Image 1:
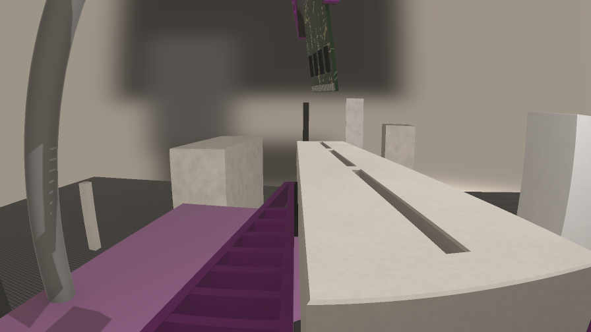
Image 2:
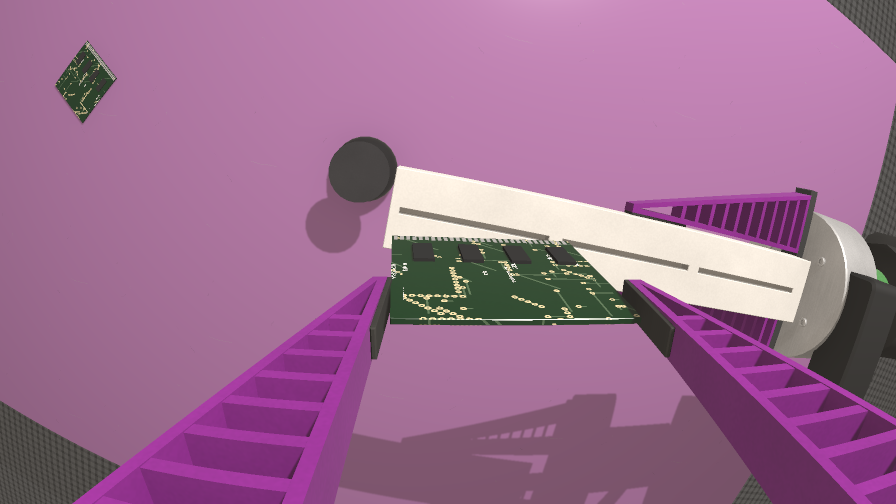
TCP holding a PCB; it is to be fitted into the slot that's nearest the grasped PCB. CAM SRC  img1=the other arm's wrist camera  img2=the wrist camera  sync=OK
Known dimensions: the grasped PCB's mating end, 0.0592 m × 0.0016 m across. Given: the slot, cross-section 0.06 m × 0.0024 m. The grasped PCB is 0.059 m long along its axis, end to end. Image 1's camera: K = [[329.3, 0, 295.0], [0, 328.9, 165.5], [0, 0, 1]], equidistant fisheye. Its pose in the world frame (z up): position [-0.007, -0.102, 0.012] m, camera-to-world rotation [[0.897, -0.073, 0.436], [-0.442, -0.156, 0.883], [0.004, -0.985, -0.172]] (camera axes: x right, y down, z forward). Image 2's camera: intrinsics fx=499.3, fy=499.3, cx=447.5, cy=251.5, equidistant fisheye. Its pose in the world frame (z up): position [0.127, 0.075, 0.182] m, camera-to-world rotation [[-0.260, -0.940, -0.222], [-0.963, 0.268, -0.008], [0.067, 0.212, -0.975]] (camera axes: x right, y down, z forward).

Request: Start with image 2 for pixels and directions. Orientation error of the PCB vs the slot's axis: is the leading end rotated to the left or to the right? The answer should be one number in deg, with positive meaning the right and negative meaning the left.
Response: -4
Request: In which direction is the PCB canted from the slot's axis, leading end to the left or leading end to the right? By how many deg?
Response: 4 degrees left
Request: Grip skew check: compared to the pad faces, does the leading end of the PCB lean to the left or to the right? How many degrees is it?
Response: 6 degrees left
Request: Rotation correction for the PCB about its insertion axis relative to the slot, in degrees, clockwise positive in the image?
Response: +8
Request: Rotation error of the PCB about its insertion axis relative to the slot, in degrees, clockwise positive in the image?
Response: -8
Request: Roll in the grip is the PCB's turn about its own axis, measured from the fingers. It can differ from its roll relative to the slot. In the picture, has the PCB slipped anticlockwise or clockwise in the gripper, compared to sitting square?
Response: clockwise
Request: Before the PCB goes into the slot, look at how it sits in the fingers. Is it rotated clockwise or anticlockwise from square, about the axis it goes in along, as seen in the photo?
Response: It's rotated clockwise from square.
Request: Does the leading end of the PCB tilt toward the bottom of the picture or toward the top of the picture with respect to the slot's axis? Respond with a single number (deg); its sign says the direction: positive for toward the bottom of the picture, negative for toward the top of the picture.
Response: -7
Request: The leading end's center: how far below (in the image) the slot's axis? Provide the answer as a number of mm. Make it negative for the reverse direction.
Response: 0
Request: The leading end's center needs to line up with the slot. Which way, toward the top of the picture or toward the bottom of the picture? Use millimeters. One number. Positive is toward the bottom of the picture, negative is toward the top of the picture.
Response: 0
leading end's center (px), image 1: [323, 91]
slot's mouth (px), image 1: [323, 144]
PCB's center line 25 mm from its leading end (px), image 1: [318, 49]
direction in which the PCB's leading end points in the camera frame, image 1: [0.11, 0.97, 0.22]
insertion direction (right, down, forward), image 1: [0.00, 0.99, 0.13]
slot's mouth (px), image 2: [475, 224]
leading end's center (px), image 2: [482, 240]
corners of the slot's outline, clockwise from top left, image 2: [400, 207], [548, 236], [547, 242], [399, 213]
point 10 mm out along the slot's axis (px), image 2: [477, 229]
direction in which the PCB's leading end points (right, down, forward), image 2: [-0.10, -0.33, 0.94]
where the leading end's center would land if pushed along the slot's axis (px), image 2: [474, 225]
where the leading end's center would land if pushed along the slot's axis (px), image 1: [323, 144]
